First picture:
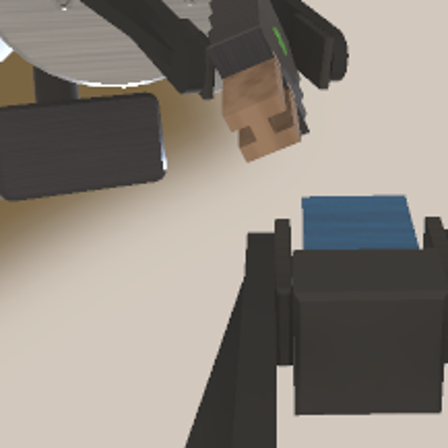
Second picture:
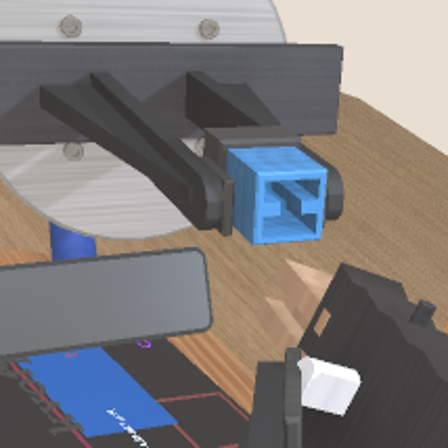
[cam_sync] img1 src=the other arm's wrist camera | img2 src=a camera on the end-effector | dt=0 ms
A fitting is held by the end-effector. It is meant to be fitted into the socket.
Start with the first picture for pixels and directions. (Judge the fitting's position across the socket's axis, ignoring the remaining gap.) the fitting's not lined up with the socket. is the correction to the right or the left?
to the right
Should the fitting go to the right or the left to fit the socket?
It should go to the right.
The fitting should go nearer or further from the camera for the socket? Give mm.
Further, 2 mm.
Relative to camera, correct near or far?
Far
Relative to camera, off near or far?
Near
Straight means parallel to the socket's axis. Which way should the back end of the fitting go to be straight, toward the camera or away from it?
Away from the camera, by 3°.
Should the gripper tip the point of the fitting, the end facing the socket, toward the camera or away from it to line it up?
Toward the camera
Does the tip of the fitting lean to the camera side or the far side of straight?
It leans to the far side, by 3°.
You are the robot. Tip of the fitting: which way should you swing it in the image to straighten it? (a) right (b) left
b
